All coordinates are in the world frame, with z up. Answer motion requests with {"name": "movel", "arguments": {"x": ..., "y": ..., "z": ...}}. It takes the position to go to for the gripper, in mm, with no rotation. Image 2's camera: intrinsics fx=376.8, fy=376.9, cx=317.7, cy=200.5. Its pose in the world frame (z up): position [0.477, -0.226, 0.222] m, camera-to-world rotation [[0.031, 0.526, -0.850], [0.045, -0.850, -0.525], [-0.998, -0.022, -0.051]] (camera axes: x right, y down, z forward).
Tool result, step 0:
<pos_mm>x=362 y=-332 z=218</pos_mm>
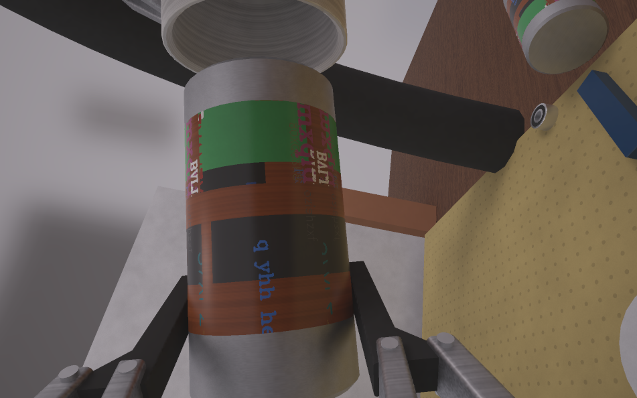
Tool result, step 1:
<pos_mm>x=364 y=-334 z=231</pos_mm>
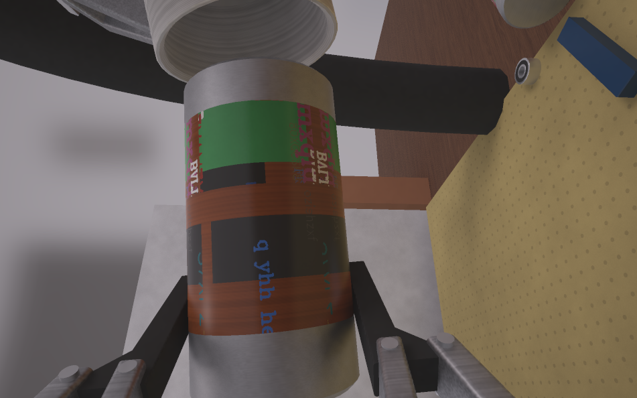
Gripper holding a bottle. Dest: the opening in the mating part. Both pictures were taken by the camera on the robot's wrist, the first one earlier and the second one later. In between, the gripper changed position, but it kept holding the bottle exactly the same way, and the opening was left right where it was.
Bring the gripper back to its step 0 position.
{"name": "movel", "arguments": {"x": 362, "y": -332, "z": 218}}

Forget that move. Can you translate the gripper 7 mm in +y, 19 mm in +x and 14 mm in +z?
{"name": "movel", "arguments": {"x": 383, "y": -327, "z": 245}}
